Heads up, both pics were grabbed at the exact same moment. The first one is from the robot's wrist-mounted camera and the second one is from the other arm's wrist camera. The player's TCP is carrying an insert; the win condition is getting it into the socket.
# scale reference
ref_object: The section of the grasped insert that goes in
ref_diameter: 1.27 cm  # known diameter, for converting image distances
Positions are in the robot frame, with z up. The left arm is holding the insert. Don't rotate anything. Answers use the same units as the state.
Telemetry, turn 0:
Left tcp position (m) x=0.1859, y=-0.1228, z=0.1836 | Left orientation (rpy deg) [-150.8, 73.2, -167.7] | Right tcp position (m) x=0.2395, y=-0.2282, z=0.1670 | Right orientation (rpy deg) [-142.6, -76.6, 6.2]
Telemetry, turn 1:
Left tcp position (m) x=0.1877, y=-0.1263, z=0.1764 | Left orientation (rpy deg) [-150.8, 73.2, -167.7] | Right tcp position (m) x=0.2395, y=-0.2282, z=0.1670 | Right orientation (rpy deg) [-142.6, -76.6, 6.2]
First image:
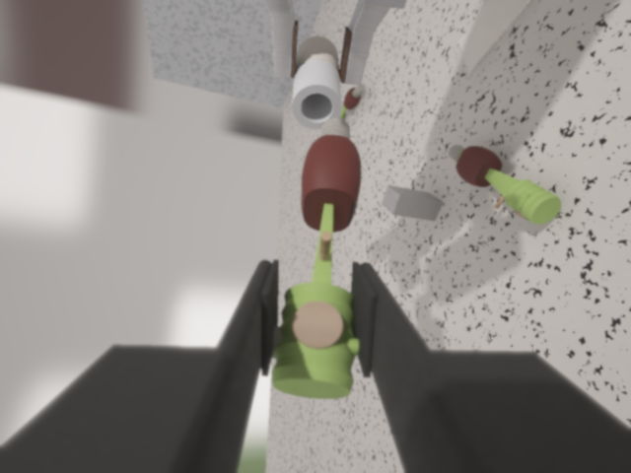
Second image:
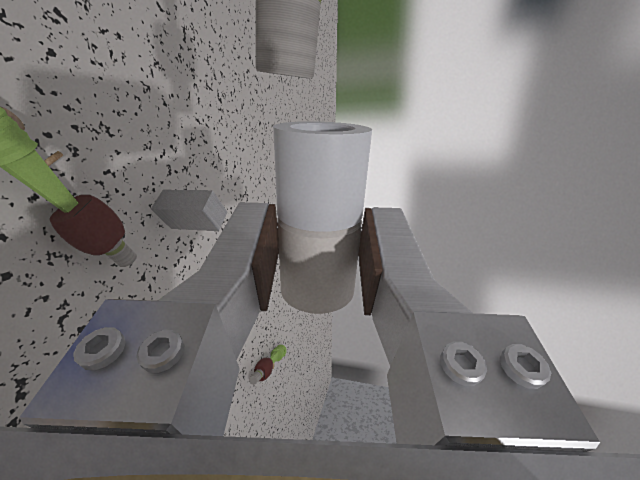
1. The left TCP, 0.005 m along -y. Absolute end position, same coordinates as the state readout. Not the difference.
x=0.1877, y=-0.1313, z=0.1764
